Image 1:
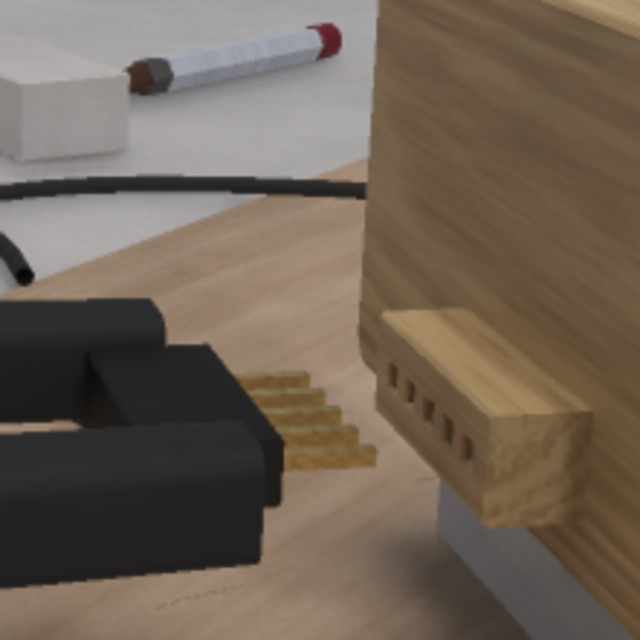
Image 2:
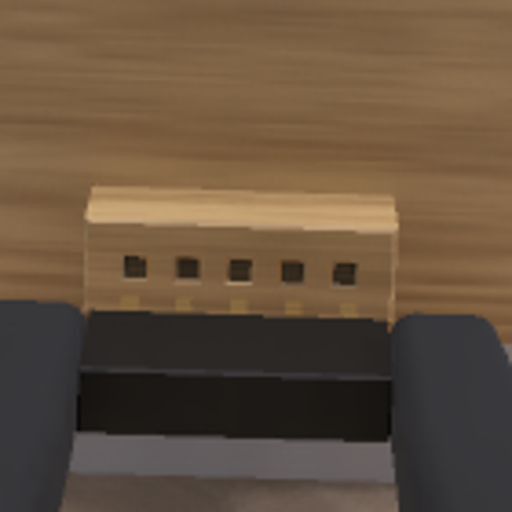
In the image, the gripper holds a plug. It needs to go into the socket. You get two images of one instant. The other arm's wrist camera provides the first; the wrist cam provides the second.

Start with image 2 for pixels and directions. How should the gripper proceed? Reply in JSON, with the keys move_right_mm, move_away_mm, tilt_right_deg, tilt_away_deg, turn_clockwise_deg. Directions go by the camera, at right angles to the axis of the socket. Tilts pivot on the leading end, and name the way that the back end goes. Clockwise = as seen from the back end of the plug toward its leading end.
{"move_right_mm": 0.0, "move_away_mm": 0.2, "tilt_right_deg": 0, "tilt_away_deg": 0, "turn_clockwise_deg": 0}
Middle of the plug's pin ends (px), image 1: [339, 416]
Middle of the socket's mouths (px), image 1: [428, 413]
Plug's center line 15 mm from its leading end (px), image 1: [174, 423]
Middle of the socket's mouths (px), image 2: [240, 271]
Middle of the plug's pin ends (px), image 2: [239, 305]
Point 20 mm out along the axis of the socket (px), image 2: [236, 362]
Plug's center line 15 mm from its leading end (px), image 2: [236, 376]
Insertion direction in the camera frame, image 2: [-0.03, -0.21, 0.98]
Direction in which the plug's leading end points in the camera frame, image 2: [-0.03, -0.21, 0.98]
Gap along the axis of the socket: 0.0082 m
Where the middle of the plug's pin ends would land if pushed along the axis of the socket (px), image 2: [240, 270]
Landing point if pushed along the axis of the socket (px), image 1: [428, 411]
